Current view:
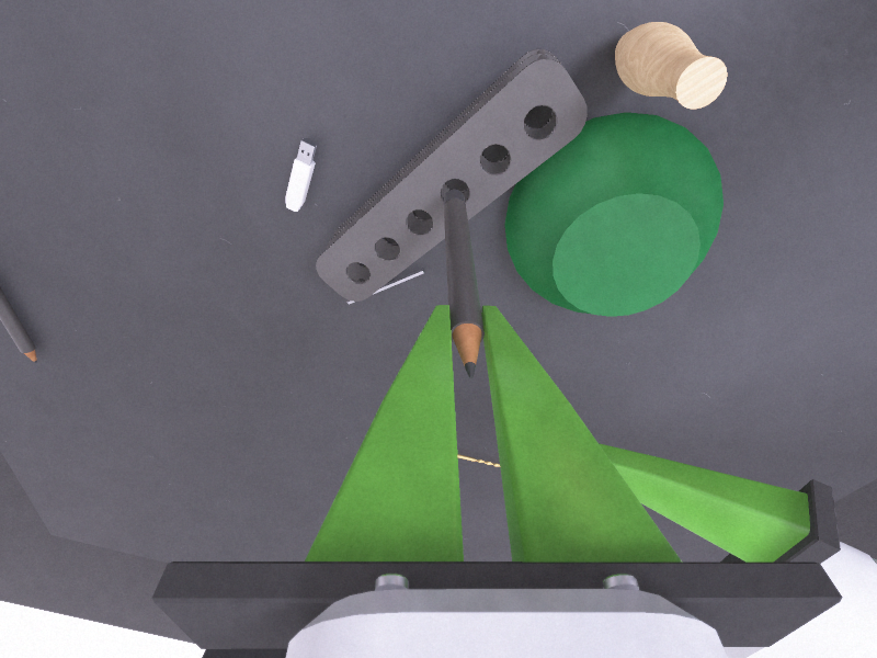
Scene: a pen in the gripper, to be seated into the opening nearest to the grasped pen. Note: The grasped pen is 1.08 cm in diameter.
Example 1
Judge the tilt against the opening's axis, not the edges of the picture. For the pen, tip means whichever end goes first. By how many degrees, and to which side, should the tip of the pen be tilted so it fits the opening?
6.8° to the right
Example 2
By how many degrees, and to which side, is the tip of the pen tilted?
6.8° to the left
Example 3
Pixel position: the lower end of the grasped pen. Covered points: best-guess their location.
[454, 199]
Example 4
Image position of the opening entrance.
[455, 193]
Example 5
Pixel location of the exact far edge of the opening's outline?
[452, 206]
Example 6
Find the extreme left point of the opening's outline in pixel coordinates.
[441, 190]
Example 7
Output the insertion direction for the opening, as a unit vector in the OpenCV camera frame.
[0.11, -0.62, 0.78]
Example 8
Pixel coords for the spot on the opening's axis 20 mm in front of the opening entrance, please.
[451, 208]
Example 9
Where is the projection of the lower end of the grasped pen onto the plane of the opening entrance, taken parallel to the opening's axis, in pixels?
[455, 193]
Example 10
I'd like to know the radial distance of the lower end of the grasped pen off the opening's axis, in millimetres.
0.1
